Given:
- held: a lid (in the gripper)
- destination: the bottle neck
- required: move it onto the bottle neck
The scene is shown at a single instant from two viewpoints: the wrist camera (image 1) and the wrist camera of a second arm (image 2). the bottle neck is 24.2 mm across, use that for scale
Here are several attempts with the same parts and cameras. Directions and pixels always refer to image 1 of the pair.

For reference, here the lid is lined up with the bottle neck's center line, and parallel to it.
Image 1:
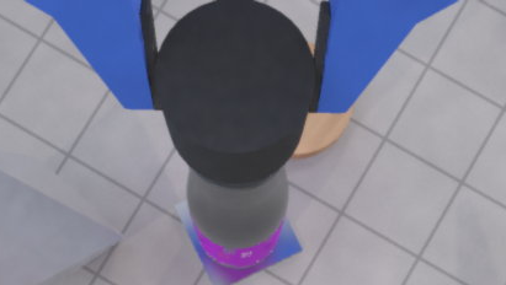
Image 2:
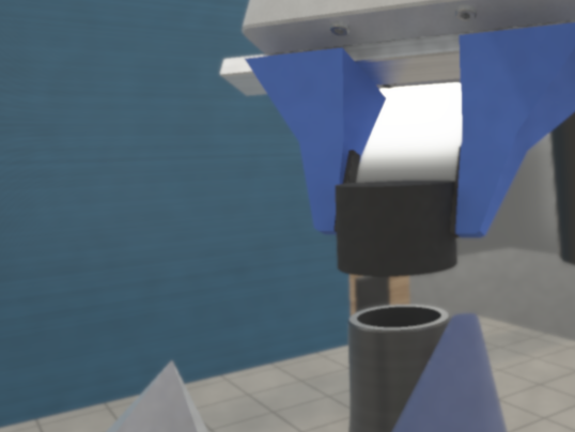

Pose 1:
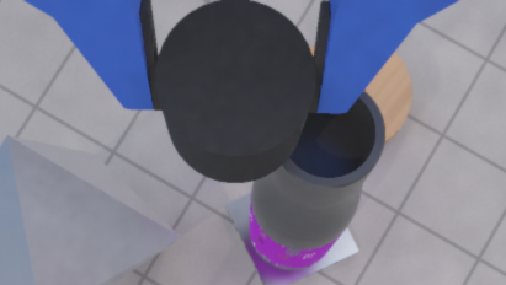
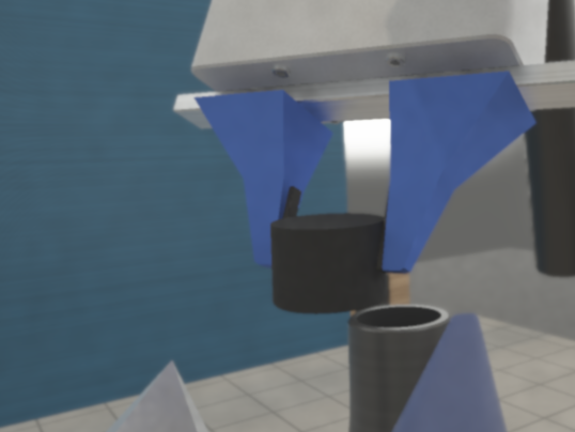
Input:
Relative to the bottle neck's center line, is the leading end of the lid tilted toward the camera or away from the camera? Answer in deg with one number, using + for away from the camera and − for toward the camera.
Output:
2

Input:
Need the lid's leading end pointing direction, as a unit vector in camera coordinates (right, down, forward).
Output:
[-0.02, 0.05, 1.00]

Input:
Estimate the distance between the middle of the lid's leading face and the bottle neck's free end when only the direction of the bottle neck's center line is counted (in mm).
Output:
2.7

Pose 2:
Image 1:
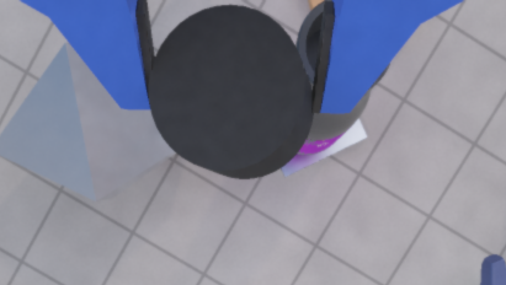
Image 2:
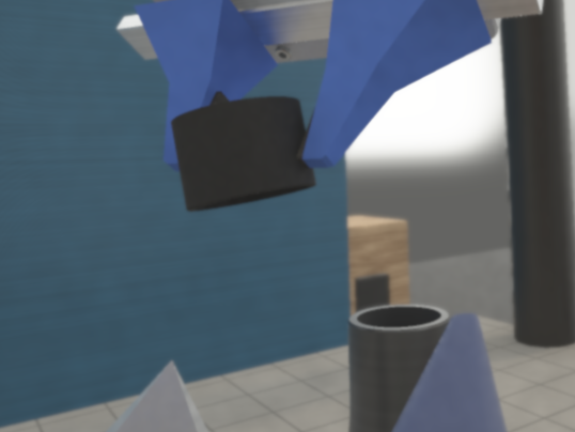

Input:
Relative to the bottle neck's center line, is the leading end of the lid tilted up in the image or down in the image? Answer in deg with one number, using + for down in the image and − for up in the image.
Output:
0

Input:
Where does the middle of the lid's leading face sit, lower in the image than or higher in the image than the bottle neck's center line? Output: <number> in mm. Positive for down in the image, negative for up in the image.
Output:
20.8

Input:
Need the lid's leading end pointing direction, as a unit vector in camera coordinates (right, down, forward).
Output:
[0.19, -0.12, 0.97]

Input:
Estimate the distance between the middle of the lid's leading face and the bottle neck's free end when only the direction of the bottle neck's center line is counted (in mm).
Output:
29.3

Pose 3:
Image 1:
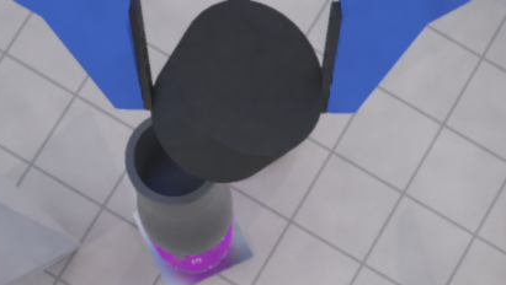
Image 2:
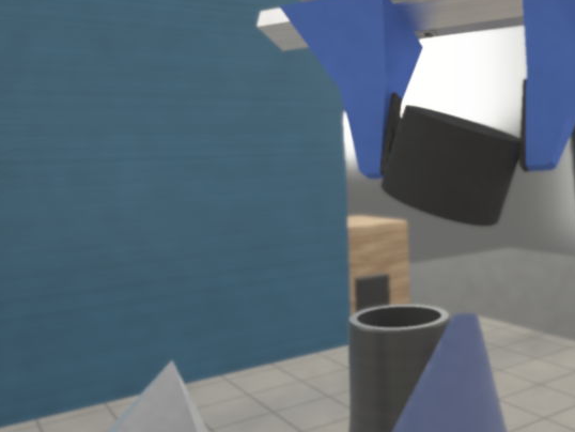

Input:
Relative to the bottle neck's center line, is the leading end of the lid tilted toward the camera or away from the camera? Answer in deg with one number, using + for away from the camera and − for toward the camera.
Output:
4

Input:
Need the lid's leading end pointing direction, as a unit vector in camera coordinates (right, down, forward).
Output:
[-0.38, 0.06, 0.92]

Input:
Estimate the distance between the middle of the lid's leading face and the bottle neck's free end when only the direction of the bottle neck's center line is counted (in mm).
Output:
26.4

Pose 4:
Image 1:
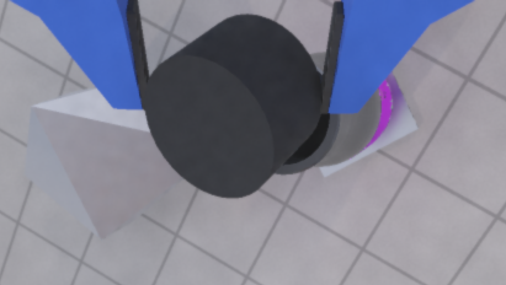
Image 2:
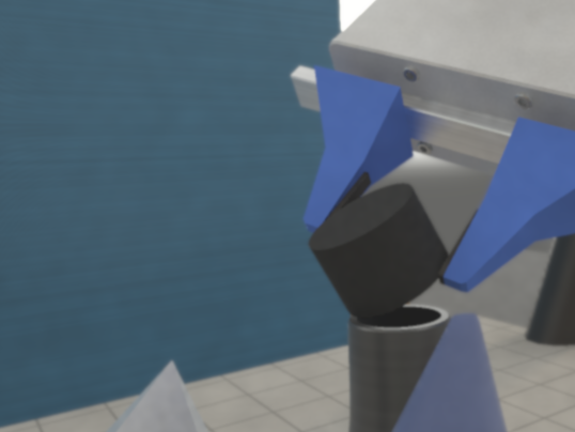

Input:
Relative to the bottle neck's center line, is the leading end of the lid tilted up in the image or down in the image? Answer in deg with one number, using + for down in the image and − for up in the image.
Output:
-24

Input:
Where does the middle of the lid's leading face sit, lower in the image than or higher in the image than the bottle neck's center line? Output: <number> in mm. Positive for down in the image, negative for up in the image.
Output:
-6.2

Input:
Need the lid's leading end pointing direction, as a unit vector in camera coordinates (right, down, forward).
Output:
[0.52, -0.64, 0.57]

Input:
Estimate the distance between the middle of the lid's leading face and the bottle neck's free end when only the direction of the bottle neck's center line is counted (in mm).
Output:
6.9
